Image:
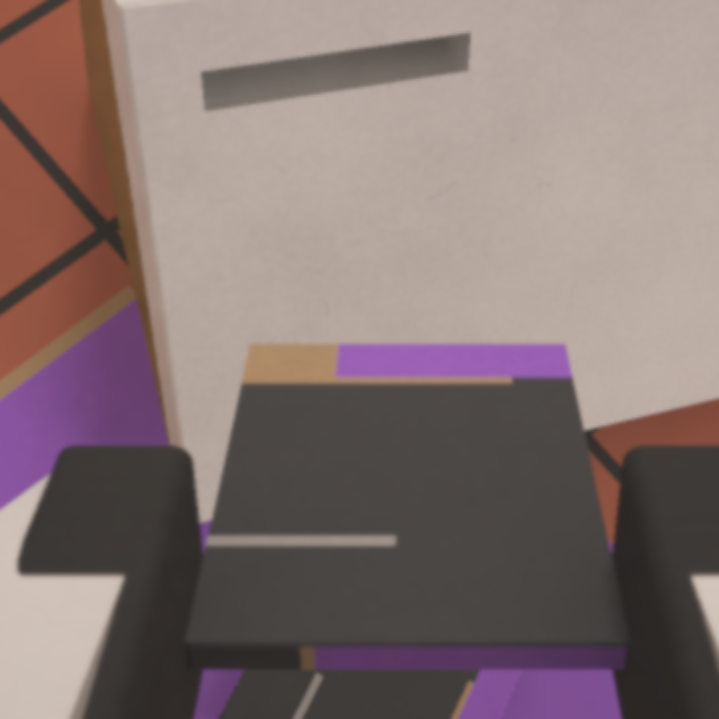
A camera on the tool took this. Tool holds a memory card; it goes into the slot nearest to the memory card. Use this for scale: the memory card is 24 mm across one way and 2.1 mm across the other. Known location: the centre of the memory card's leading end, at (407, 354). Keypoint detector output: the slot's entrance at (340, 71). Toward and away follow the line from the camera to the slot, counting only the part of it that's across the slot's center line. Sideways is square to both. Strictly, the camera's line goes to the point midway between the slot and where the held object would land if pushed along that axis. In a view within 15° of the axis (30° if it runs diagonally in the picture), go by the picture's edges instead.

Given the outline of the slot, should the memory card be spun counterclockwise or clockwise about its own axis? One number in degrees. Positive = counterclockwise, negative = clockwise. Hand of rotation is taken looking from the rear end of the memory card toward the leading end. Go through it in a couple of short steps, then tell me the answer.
Across its leading end, its midline runs from (251, 354) to (564, 354)
Matched to the slot, that would run from (251, 354) to (564, 353)
So it's rolled about 0°
Answer: 0

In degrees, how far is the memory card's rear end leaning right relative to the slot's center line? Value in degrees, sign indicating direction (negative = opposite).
-12

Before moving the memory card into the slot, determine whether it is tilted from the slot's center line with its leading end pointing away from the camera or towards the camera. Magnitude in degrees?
away, 20°

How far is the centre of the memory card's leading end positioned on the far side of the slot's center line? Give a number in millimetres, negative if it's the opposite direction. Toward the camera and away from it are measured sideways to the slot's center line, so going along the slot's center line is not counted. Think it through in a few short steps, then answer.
Leading end at (407, 354), slot at (340, 71)
Gap along the axis ≈ 33.9 mm
Pushed straight in, it lands at (293, 118)
Its miss has a component of 19.3 px away from the camera
Scale that way ≈ 8.82 px/mm
Offset = 19.3 / 8.82 = 2.2 mm
Answer: 2.2

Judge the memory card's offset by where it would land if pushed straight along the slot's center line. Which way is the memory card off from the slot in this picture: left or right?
left

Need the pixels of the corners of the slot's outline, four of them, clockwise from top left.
(200, 71), (471, 32), (468, 71), (204, 111)

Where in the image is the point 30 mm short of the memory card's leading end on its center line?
(407, 632)

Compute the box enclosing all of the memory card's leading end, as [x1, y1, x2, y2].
[250, 342, 565, 365]

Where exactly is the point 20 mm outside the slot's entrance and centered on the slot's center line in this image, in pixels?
(408, 193)

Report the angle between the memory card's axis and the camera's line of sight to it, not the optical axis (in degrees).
31°

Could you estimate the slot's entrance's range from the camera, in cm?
11.8 cm

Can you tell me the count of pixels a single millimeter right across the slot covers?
10.6

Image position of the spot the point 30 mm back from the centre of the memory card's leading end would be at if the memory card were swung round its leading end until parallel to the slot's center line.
(569, 686)

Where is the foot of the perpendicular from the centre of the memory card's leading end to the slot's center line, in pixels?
(468, 300)
